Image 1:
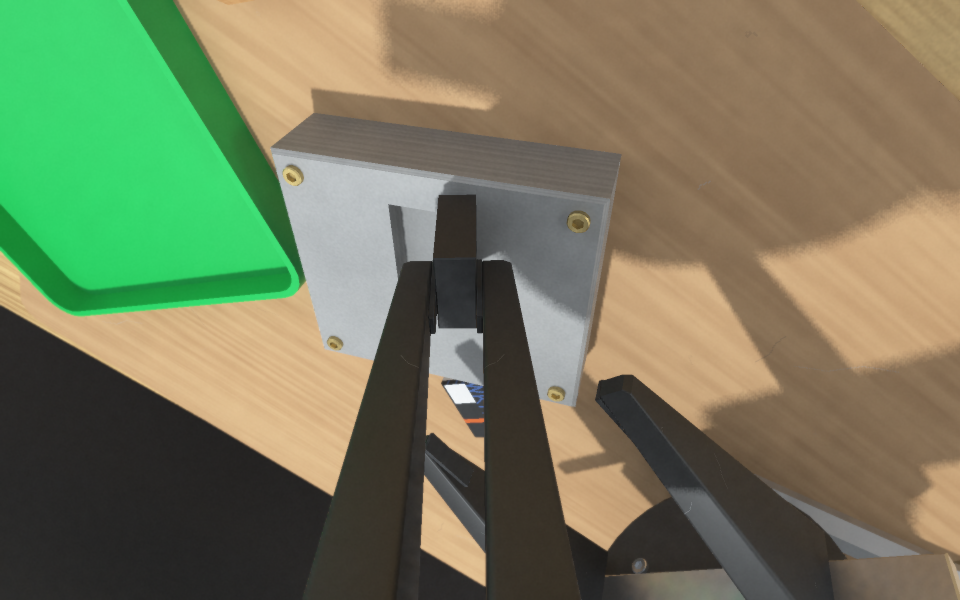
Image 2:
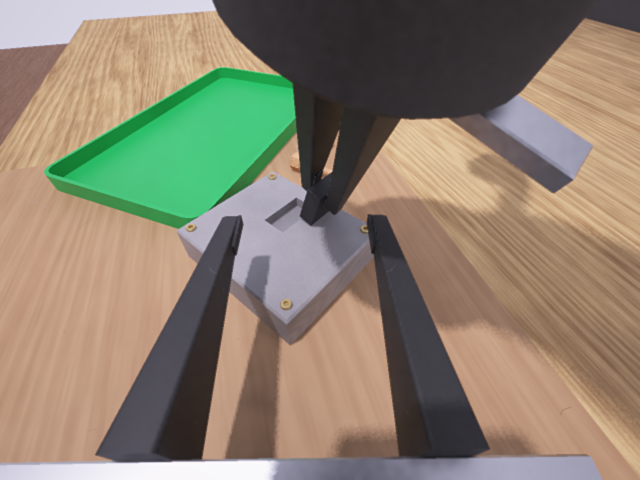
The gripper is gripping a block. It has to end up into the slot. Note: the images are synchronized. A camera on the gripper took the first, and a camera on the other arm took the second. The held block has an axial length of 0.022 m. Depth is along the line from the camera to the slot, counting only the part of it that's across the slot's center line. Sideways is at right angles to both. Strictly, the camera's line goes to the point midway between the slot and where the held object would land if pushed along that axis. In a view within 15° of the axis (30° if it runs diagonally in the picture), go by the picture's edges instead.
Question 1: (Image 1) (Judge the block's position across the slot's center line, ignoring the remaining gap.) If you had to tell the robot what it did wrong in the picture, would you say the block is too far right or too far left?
I'd say it's too far right.
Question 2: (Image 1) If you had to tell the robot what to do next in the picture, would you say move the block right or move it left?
I'd say move it left.
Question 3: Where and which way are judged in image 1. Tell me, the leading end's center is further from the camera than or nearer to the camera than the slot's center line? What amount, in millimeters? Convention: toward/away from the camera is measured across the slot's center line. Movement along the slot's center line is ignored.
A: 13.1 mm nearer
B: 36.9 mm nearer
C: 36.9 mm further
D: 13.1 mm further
A
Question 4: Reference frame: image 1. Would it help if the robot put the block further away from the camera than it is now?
Yes
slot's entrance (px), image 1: (419,251)
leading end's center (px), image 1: (458,229)
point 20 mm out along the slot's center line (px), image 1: (385,305)
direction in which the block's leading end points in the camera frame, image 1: [-0.01, -0.67, 0.74]
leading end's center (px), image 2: (316,211)
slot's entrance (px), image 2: (290,214)
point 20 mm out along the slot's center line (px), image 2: (287,183)
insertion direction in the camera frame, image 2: [0.00, 0.68, 0.73]
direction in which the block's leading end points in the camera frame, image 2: [-0.22, 0.50, 0.84]
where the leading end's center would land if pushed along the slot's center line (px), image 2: (316,213)
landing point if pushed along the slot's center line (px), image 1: (460,226)
